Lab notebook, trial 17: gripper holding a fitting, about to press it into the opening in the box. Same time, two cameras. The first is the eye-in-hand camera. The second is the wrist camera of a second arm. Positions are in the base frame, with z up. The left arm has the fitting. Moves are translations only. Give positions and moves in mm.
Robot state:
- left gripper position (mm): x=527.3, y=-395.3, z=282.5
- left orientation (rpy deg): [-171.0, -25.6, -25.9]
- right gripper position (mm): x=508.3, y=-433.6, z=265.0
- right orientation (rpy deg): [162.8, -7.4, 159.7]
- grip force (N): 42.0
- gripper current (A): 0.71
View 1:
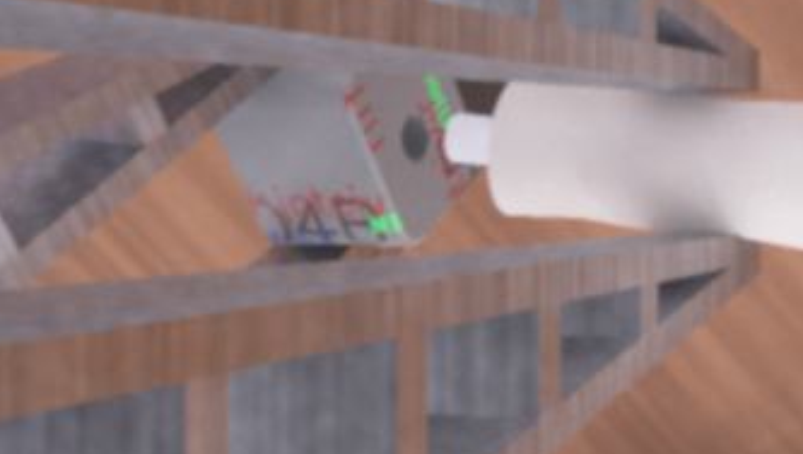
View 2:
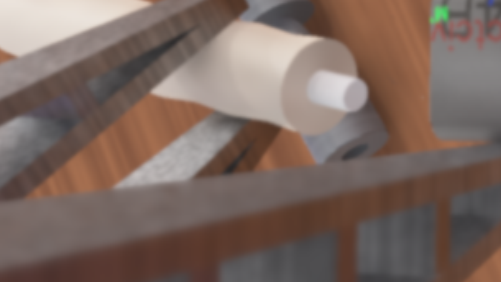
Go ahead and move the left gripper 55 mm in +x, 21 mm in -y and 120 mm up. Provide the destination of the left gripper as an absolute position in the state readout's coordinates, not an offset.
x=582.3, y=-416.3, z=402.5
